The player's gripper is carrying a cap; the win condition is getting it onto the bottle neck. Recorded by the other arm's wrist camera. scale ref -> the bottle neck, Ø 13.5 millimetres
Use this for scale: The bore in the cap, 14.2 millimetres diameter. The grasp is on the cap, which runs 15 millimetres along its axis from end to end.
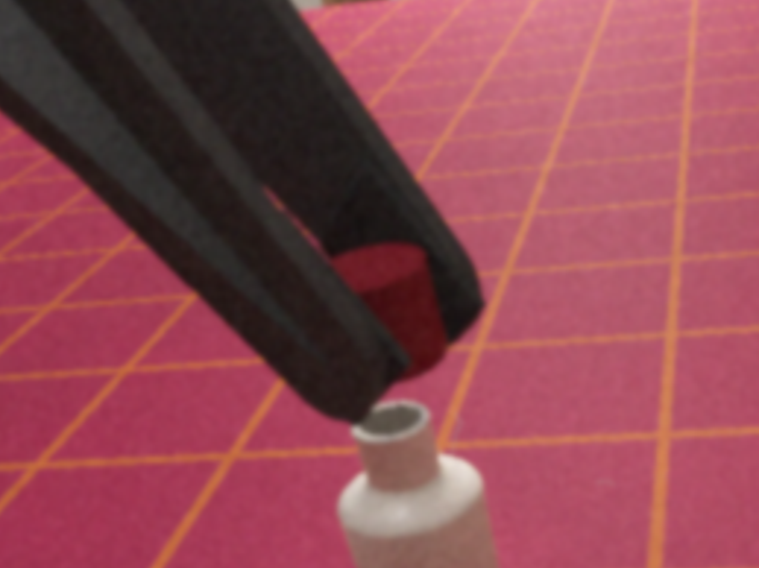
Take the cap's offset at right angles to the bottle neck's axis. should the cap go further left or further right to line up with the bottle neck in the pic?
further left
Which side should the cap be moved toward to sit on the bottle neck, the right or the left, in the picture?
left
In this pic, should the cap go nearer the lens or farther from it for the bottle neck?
Nearer
